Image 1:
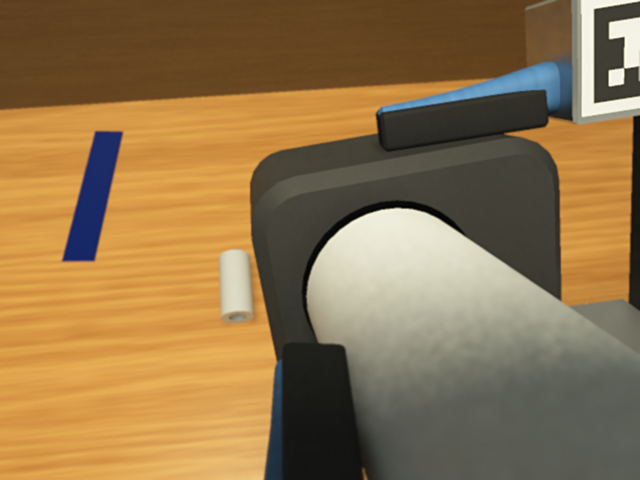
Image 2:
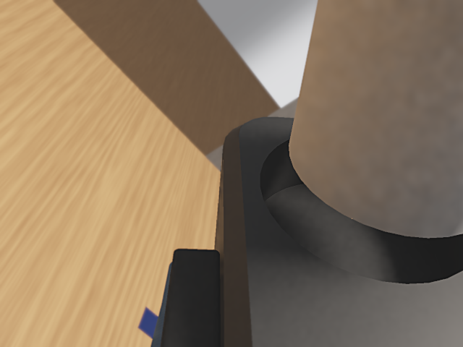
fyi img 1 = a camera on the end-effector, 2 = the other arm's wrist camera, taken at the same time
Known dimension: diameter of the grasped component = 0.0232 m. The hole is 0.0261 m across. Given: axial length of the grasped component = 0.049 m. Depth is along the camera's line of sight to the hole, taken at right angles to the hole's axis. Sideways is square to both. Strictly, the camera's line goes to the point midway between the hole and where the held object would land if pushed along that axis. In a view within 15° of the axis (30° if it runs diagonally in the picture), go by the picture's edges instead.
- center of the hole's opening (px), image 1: (391, 288)
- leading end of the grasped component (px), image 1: (391, 291)
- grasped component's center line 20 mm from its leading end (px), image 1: (452, 371)
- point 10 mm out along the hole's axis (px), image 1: (412, 318)
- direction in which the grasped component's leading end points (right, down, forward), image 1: [-0.18, -0.30, 0.94]
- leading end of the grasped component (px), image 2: (387, 159)
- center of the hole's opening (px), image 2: (366, 191)
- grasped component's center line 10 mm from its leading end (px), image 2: (421, 81)
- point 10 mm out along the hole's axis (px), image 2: (395, 121)
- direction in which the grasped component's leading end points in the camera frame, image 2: [-0.06, 0.74, 0.67]
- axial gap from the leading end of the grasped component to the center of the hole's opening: 4.3 mm
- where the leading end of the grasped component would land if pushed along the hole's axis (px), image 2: (375, 186)
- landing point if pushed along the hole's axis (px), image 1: (383, 280)

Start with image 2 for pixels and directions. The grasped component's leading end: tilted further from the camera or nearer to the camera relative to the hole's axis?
further

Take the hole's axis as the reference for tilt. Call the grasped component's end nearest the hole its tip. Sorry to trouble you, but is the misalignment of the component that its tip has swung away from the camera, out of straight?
Yes

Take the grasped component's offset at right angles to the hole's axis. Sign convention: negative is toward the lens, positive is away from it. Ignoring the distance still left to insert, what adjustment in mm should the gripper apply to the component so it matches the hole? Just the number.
-1.7

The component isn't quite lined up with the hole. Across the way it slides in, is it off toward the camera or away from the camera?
away

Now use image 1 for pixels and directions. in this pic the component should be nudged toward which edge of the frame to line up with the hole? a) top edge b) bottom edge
b
